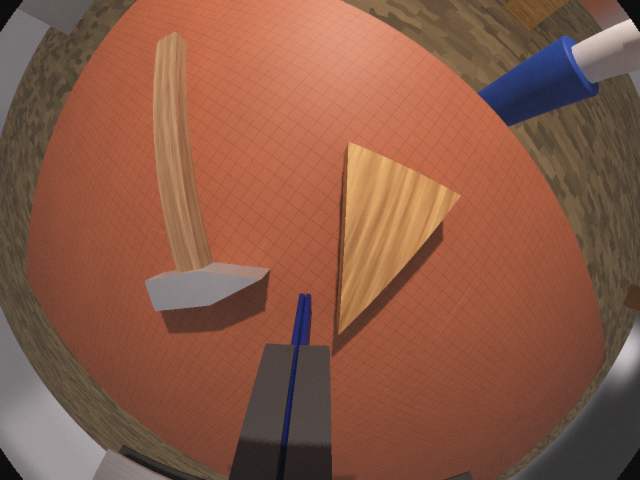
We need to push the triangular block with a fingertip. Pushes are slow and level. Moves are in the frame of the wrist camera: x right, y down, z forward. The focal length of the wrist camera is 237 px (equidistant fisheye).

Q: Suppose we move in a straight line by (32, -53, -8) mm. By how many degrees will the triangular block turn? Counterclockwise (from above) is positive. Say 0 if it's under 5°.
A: 0

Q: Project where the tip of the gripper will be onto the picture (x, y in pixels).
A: (354, 225)
